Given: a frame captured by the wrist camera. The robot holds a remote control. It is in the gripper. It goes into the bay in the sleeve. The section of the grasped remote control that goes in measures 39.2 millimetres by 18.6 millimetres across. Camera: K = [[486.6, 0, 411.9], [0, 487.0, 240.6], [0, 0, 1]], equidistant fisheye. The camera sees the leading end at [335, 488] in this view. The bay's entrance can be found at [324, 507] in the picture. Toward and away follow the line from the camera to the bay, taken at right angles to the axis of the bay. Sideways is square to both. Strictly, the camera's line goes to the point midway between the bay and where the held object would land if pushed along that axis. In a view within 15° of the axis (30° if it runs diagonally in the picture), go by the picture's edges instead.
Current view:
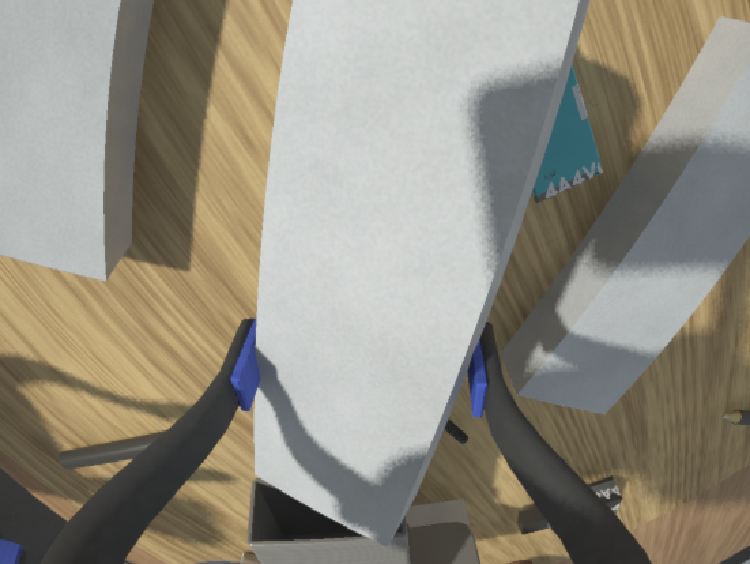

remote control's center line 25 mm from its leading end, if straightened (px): [320, 432]

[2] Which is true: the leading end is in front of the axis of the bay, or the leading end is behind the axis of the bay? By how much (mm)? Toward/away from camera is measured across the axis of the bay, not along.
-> 1 mm behind

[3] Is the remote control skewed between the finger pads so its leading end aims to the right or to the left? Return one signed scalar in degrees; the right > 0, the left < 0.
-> -12
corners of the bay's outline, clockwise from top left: [255, 481], [394, 471], [402, 532], [250, 541]
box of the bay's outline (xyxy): [250, 471, 402, 541]
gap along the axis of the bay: 7 mm

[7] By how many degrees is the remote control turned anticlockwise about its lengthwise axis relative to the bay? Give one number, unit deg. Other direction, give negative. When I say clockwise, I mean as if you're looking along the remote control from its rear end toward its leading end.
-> -31

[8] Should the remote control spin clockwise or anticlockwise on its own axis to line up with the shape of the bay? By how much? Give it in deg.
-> 31° anticlockwise

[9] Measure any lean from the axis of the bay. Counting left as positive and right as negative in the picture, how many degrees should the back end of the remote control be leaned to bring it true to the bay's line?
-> 14°
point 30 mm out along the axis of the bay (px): [304, 445]

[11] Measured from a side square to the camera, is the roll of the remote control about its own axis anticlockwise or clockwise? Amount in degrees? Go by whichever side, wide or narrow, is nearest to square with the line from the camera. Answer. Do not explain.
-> 20° clockwise
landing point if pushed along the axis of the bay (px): [339, 501]

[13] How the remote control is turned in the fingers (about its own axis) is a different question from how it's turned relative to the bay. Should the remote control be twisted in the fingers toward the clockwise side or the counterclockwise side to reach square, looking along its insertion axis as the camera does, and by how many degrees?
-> the counterclockwise side, 23 degrees
